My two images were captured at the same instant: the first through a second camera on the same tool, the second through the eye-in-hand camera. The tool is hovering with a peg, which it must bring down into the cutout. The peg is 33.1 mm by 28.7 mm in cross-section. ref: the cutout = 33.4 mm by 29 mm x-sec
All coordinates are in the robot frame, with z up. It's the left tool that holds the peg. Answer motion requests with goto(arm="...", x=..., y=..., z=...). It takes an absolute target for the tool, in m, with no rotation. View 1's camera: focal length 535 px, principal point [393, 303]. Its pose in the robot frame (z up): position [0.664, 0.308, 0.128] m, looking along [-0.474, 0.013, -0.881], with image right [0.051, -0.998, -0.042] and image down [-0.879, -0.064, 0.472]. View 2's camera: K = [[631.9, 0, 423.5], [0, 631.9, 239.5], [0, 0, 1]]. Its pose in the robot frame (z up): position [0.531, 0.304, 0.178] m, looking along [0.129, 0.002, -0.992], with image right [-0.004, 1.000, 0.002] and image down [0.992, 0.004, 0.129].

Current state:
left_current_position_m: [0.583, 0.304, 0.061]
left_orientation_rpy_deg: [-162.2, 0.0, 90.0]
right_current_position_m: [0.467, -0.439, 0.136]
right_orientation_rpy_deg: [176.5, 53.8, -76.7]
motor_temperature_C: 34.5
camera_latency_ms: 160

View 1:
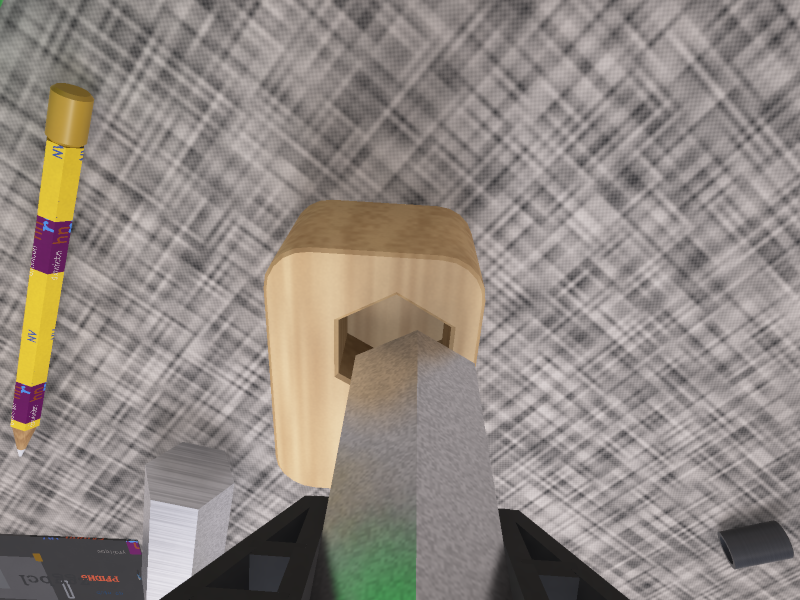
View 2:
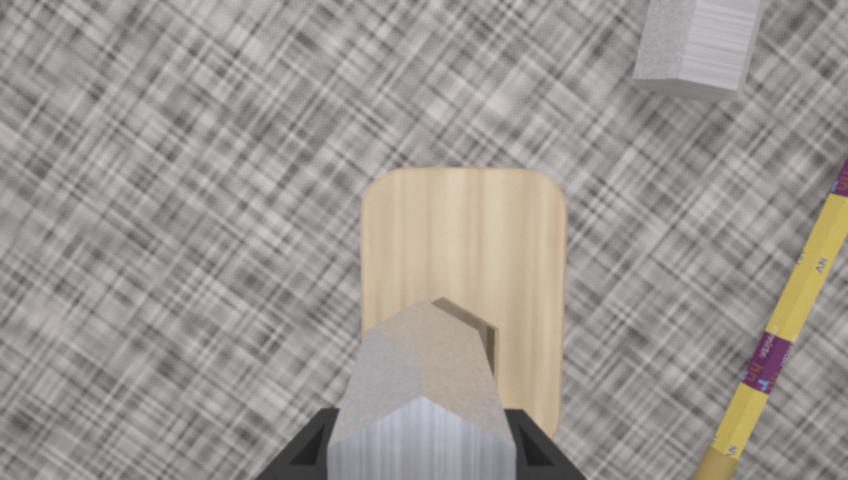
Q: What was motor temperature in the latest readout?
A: 34.5 C

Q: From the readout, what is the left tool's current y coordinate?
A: 0.304
